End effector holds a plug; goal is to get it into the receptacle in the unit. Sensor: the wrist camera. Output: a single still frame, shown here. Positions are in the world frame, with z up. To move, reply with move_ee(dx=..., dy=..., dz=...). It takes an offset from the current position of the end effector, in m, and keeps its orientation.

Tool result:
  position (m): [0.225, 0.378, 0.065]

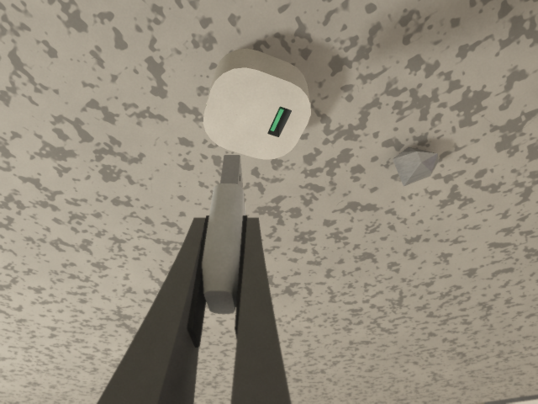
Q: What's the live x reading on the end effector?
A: 0.225 m

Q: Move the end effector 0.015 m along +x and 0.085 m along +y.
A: move_ee(dx=0.015, dy=0.085, dz=0.000)

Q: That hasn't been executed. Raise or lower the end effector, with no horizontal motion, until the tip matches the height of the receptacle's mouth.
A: move_ee(dx=0.000, dy=0.000, dz=-0.031)
